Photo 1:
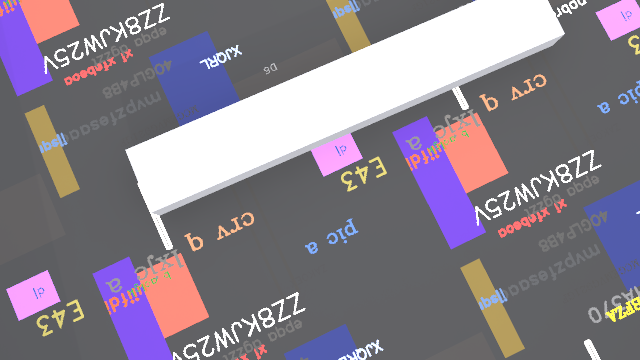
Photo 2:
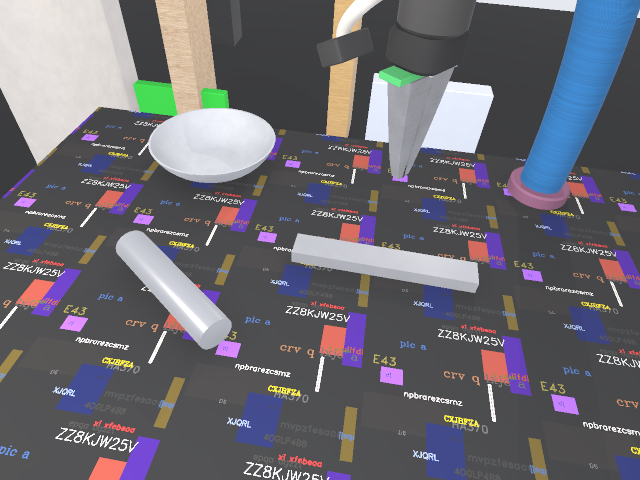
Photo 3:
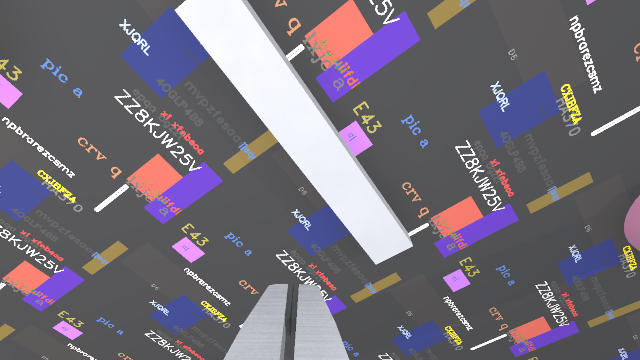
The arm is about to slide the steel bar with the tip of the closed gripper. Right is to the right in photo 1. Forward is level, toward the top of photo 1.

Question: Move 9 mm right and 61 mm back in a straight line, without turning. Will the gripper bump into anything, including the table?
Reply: No.
